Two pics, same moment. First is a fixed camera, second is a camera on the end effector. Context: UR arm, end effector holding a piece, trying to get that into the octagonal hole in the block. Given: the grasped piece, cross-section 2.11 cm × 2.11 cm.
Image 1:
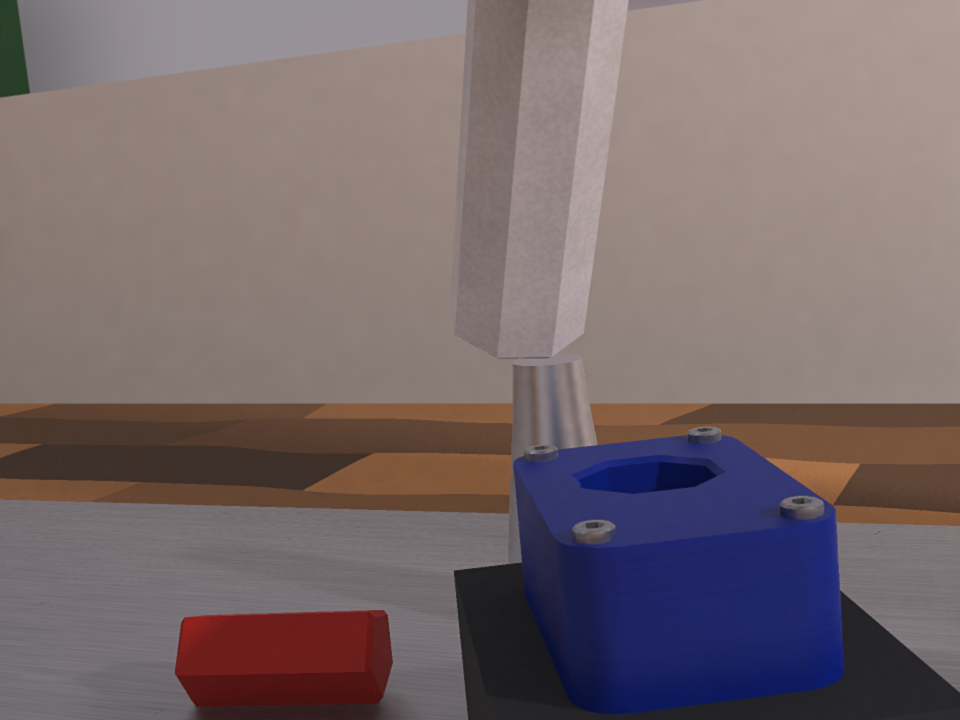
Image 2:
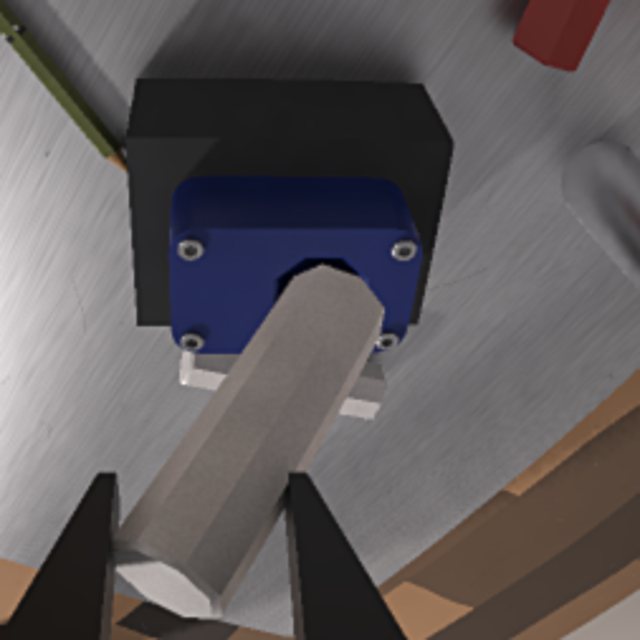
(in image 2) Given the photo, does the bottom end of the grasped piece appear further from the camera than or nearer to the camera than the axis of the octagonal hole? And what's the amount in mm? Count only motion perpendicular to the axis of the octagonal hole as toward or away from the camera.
nearer, 19.9 mm
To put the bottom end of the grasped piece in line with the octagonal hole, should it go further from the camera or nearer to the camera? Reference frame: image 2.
further
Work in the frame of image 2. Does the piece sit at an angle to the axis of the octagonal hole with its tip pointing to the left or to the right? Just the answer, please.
right
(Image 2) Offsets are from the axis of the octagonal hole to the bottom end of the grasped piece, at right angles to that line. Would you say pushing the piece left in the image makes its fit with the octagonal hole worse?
No
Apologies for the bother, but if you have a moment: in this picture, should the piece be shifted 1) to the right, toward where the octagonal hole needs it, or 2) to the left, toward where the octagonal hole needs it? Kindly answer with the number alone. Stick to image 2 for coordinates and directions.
2
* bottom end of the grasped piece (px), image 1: (515, 324)
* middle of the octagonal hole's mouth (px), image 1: (647, 473)
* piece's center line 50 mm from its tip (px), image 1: (543, 38)
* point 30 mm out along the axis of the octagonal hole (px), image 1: (634, 298)
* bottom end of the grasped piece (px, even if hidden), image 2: (339, 303)
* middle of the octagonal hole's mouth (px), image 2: (320, 294)
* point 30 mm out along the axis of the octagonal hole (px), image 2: (334, 376)
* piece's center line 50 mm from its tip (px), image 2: (232, 476)
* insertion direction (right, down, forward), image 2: [0.00, -0.62, 0.78]
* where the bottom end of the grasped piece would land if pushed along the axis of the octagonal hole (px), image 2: (324, 230)
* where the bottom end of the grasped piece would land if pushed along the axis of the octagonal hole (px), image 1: (529, 487)
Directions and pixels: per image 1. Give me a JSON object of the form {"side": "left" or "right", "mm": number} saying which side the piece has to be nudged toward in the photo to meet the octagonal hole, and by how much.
{"side": "right", "mm": 19.9}
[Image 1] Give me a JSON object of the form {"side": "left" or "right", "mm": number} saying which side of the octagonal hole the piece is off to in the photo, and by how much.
{"side": "left", "mm": 19.9}
